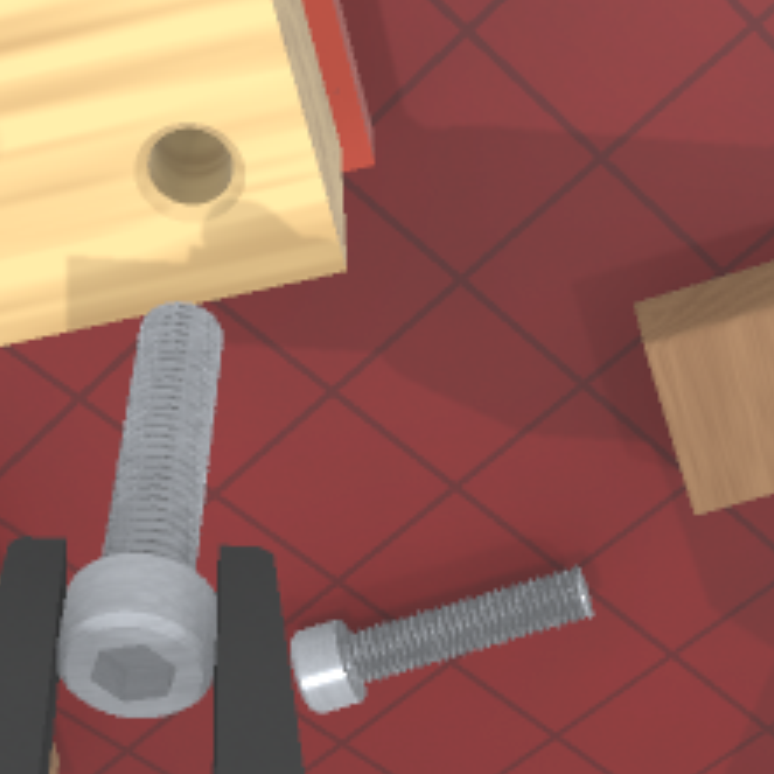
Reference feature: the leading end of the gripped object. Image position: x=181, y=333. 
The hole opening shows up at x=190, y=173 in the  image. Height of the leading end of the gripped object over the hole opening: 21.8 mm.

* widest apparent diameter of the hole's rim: 86 px
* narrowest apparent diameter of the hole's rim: 76 px
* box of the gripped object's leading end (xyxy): [140, 300, 222, 365]
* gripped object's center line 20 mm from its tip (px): x=161, y=478
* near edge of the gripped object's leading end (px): x=183, y=300
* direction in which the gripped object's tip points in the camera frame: [0.01, -0.73, 0.68]
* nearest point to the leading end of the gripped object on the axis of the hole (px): x=182, y=292
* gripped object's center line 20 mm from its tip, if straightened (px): x=173, y=464
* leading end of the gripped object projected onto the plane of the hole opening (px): x=189, y=213
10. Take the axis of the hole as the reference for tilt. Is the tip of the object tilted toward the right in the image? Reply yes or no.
yes
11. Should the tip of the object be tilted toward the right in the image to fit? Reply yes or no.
no
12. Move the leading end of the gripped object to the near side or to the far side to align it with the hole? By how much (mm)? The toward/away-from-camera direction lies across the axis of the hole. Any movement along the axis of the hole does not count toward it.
near side, 4 mm
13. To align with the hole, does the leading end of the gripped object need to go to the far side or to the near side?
near side
